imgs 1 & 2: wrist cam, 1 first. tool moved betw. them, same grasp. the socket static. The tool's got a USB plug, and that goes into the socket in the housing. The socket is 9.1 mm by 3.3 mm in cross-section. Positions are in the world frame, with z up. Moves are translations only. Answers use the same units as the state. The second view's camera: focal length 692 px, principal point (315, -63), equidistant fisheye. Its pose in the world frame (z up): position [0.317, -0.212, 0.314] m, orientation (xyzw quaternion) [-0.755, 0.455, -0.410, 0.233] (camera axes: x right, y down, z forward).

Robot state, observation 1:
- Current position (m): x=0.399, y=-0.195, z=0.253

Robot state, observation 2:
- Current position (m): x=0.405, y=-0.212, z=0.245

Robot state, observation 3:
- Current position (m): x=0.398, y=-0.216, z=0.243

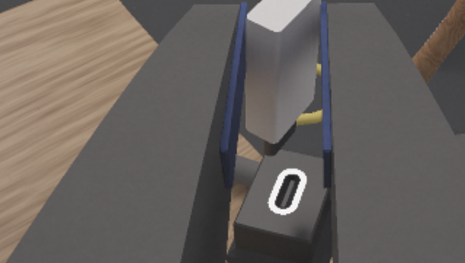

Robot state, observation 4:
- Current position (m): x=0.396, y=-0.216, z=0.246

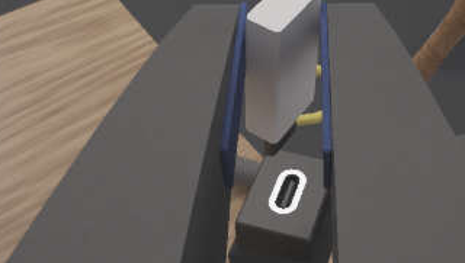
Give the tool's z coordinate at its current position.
0.246
